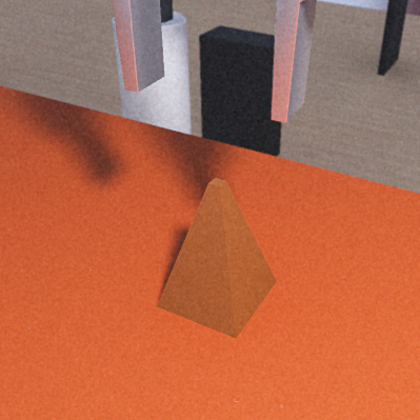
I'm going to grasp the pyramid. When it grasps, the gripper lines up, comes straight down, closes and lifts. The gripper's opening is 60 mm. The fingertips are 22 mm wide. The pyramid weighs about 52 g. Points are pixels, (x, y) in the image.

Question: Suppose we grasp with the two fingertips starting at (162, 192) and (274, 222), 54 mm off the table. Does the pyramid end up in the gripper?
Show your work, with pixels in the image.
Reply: Way in: clear.
The fingers overlap it by 15 mm from their tips.
Width at the pads: 15 mm
Once gripped, the pads press on it about 15° from head-on.
Weight: about 52 g
Center of mass: (218, 264), 0 mm horizontally from the middle of where it's gripped
The pads can hold that.
Answer: Yes.
